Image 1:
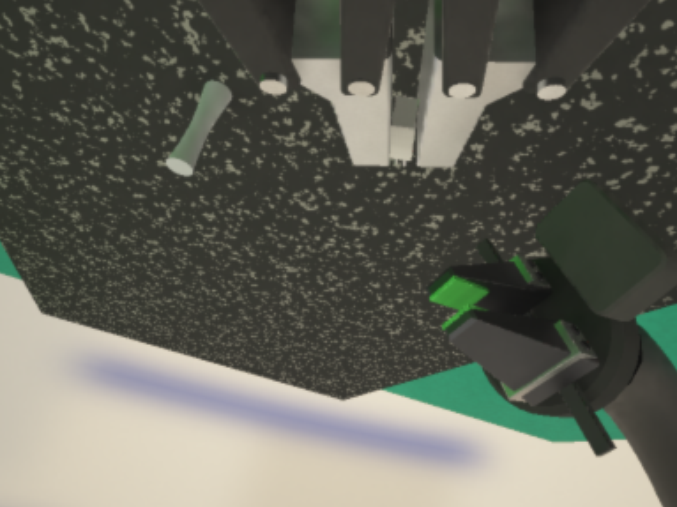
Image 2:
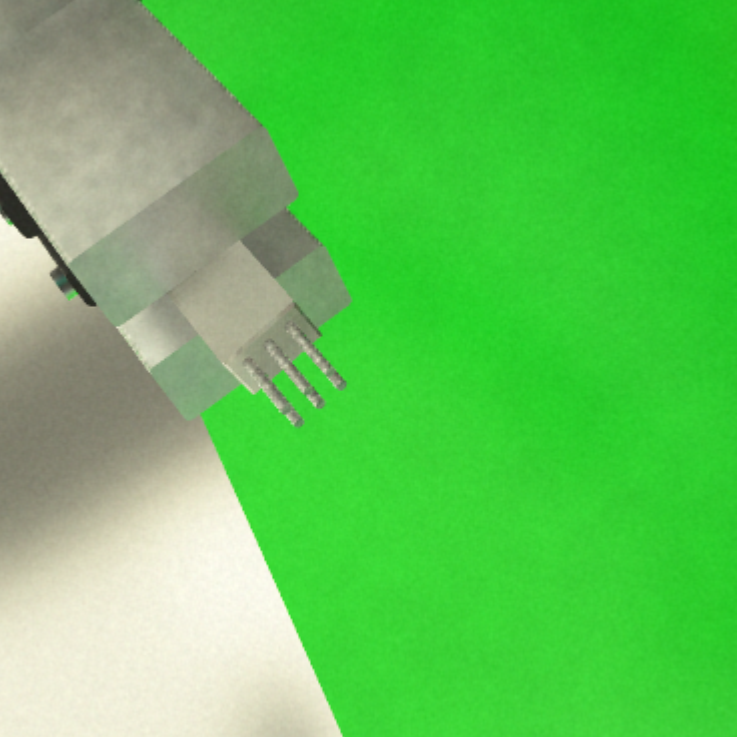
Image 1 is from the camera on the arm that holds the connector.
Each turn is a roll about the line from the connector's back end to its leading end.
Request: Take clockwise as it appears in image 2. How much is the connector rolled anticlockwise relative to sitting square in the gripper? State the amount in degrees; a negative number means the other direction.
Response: 7.5

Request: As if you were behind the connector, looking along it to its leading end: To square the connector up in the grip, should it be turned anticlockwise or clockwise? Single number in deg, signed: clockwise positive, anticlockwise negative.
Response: -7.5

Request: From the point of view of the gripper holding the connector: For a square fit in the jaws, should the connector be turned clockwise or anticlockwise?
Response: Anticlockwise
